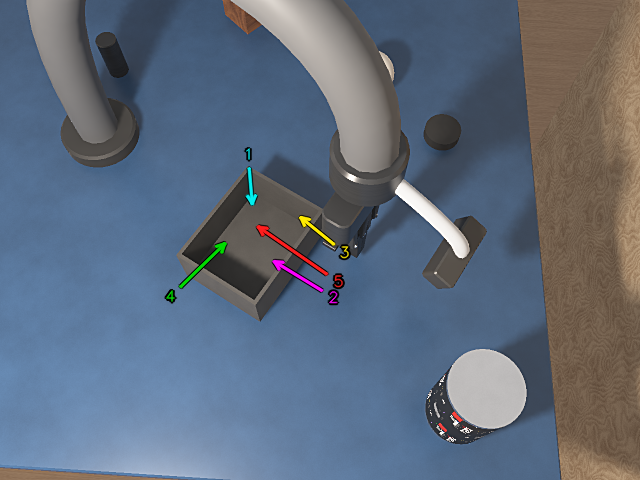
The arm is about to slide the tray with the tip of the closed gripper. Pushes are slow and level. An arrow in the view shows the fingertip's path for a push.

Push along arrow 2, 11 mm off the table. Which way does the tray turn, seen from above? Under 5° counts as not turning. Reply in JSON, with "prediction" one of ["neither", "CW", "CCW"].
{"prediction": "neither"}

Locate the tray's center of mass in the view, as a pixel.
[254, 245]
